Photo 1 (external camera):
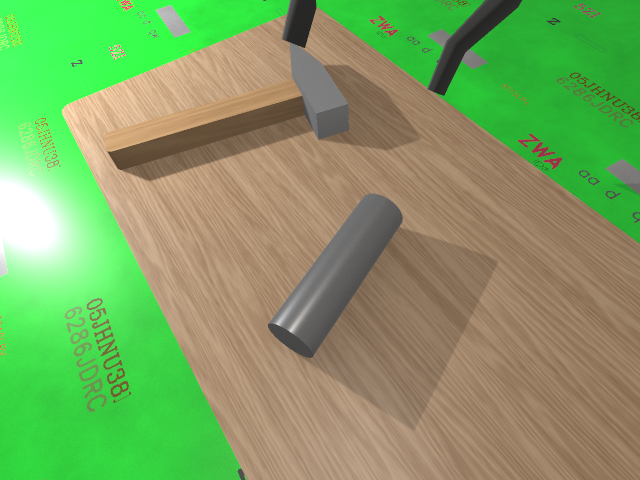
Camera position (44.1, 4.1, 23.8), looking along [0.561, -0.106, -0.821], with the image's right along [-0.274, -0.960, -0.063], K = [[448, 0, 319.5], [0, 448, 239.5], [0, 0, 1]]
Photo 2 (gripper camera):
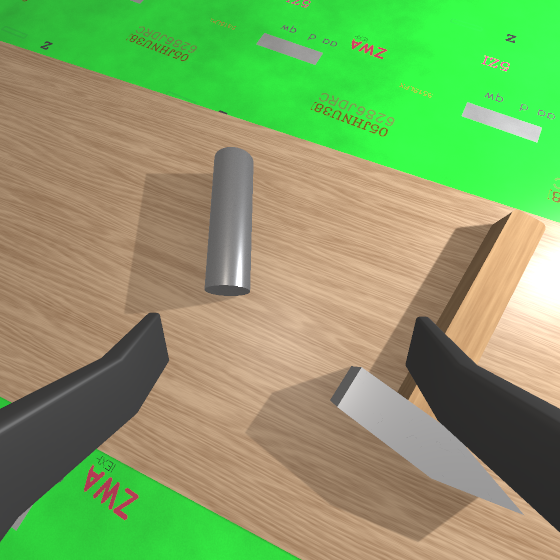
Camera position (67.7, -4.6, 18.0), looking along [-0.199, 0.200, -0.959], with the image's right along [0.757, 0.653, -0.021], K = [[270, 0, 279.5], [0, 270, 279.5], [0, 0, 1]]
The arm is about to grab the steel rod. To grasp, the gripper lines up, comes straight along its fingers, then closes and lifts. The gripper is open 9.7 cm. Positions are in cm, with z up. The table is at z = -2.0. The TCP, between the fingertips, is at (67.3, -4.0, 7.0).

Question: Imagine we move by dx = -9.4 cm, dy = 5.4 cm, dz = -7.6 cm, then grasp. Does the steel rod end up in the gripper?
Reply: Yes.

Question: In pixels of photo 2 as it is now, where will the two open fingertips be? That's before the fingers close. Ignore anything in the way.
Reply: (177, 212) and (301, 213)

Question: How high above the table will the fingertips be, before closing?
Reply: 1.4 cm

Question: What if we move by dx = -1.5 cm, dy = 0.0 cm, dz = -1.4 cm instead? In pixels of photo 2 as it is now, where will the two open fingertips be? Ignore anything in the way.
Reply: (156, 318) and (367, 322)

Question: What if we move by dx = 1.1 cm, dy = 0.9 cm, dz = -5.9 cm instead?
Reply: (229, 345) and (390, 348)

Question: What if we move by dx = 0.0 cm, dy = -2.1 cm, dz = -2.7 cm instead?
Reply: (157, 375) and (360, 380)

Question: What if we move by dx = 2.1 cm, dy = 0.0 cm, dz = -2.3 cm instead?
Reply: (216, 372) and (427, 376)

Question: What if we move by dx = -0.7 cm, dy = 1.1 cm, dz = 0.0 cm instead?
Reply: (172, 307) and (410, 311)

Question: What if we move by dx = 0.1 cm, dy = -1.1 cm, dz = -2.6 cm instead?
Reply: (173, 361) and (375, 365)

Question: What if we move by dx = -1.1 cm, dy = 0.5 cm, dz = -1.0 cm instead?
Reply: (165, 314) and (384, 317)

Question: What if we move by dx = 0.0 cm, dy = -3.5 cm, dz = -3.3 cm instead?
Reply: (141, 398) and (339, 402)
